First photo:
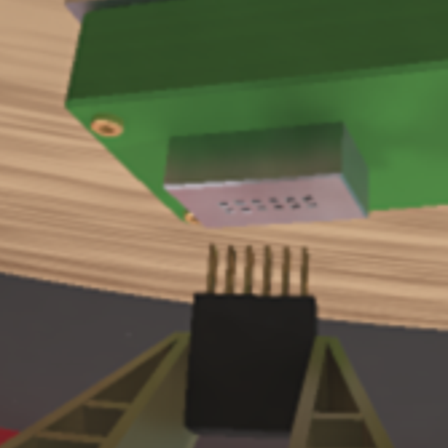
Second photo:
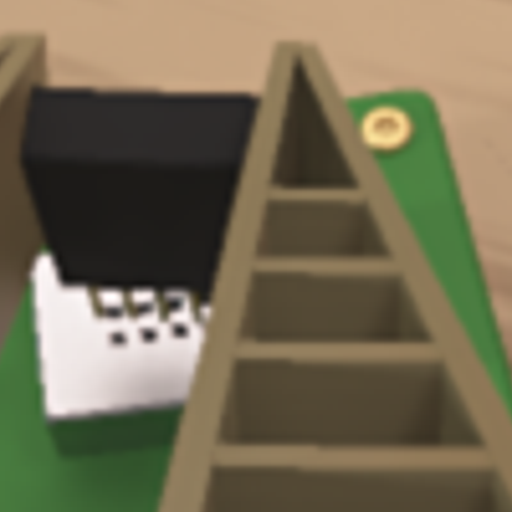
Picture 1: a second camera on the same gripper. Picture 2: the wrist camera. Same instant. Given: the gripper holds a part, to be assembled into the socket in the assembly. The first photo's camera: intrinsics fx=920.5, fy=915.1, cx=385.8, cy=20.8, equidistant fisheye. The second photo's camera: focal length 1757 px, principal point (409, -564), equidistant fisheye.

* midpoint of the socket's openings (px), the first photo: (267, 204)
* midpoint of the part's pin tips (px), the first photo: (259, 249)
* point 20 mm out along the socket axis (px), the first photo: (260, 337)
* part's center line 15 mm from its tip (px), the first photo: (253, 354)
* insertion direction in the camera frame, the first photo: [0.00, -0.83, 0.56]
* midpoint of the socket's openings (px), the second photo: (192, 315)
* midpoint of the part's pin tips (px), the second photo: (183, 304)
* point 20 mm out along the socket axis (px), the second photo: (166, 192)
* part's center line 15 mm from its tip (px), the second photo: (162, 208)
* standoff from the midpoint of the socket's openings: 8.2 mm
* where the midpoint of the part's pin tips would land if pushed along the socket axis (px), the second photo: (193, 350)
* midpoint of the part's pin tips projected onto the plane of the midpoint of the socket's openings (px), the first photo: (263, 196)
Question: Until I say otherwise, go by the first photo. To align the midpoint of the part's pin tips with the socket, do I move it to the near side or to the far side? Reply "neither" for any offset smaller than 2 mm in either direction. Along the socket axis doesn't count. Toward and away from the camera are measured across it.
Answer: far side
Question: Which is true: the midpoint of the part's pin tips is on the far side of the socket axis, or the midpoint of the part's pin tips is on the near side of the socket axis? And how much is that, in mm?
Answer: 3.2 mm to the near side
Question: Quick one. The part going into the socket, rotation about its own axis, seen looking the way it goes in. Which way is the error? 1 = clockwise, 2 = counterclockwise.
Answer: 1
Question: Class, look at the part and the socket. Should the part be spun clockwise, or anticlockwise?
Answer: anticlockwise
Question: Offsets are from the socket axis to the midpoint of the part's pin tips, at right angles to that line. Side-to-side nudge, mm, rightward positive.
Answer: 0.7 mm
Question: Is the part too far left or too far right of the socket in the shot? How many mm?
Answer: Left, 0.7 mm
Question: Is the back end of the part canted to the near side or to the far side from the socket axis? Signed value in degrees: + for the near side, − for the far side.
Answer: 0
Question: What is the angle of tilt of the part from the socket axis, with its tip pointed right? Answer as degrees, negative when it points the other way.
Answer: 0
